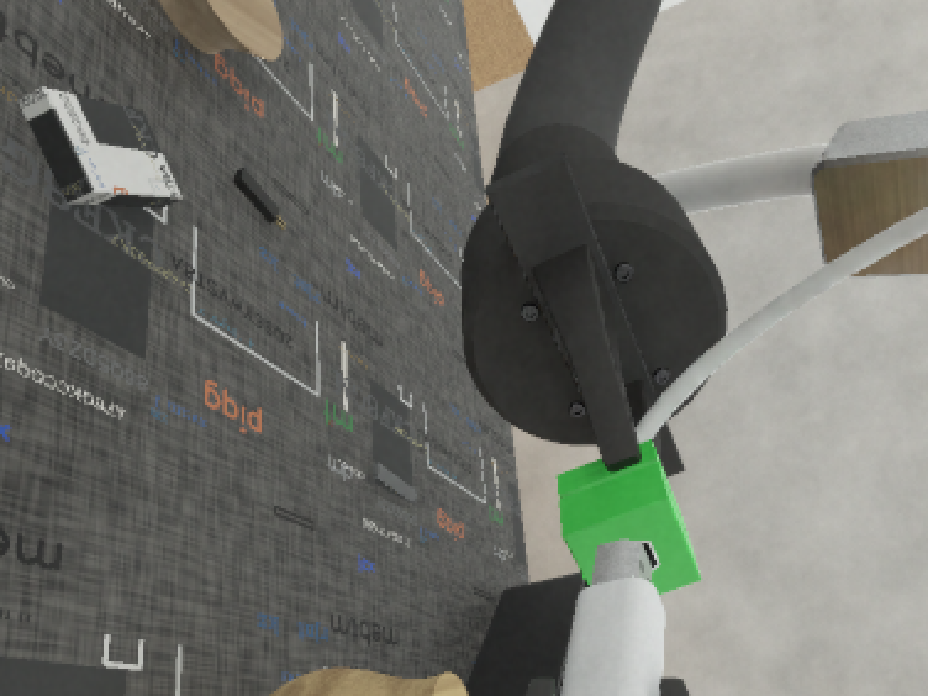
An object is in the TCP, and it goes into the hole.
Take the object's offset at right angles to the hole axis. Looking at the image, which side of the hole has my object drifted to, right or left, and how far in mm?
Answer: Left, 1.5 mm
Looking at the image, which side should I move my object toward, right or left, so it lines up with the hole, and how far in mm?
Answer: Right, 1.5 mm
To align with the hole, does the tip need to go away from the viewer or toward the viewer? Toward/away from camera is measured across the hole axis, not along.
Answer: away
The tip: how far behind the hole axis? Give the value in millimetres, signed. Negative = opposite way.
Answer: -13.4
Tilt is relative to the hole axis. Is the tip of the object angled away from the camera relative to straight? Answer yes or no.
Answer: yes
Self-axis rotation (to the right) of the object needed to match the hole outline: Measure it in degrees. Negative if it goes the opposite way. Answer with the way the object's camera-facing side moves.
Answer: -1
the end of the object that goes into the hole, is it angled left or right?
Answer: right
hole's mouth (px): [634, 560]
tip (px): [625, 557]
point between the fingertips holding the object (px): [606, 692]
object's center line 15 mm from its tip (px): [619, 618]
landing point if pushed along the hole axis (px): [616, 506]
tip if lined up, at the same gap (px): [645, 613]
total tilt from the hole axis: 10 degrees
